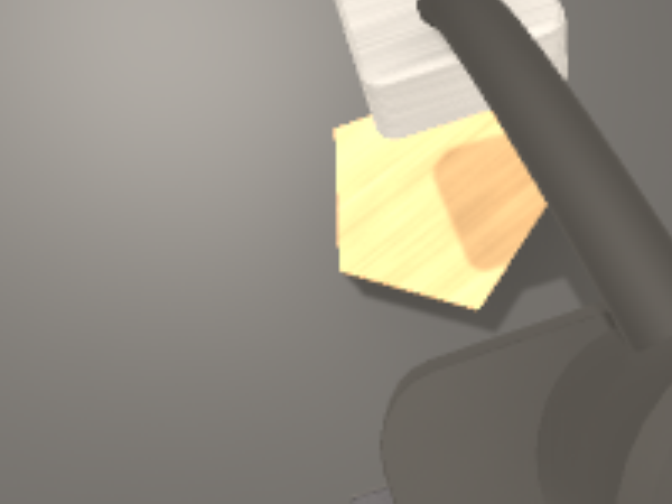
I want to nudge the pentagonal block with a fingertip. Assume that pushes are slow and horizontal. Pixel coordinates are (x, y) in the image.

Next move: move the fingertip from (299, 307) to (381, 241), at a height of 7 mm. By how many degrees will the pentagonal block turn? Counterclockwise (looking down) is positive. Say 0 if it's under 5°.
0

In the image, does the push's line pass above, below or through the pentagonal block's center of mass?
Through it

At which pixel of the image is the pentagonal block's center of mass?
(434, 199)

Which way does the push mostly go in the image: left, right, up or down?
right
